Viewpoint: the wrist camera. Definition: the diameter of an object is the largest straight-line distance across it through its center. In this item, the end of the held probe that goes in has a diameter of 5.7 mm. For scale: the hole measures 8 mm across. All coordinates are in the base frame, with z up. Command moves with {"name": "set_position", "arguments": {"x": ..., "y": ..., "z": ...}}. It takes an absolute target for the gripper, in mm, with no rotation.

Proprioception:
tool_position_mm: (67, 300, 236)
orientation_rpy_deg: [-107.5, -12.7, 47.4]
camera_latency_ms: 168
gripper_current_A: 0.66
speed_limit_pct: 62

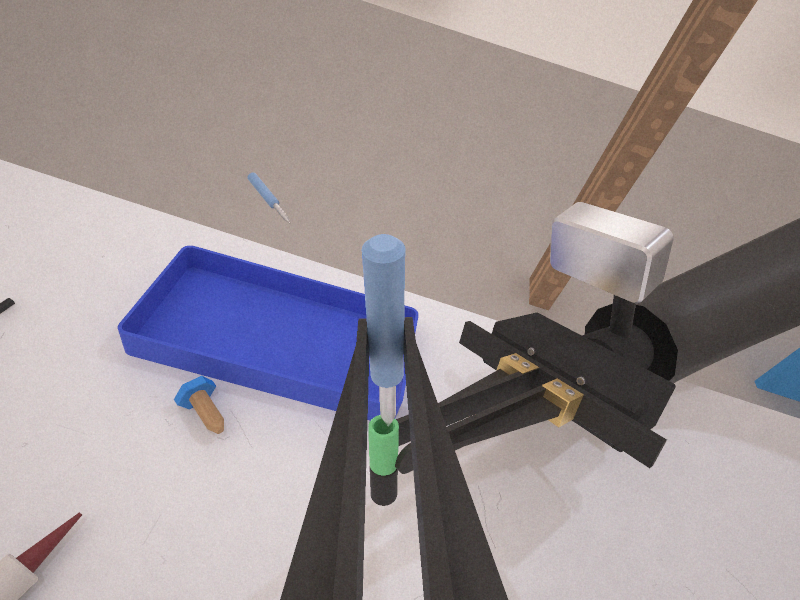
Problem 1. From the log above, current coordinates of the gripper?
(67, 300, 236)
